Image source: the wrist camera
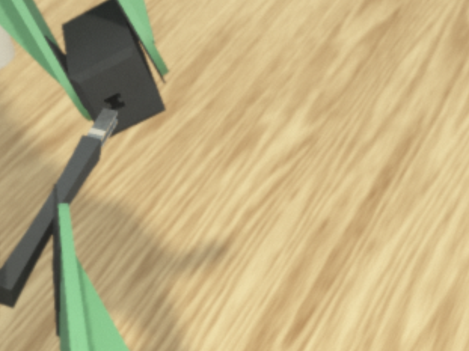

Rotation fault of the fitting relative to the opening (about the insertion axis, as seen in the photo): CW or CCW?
CW

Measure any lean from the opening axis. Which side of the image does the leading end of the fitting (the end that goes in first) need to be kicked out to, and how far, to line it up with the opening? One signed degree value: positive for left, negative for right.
28°

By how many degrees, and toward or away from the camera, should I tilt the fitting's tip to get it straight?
6 degrees, away from the camera.

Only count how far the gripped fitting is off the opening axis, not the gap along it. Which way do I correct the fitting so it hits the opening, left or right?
right

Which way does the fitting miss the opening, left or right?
left
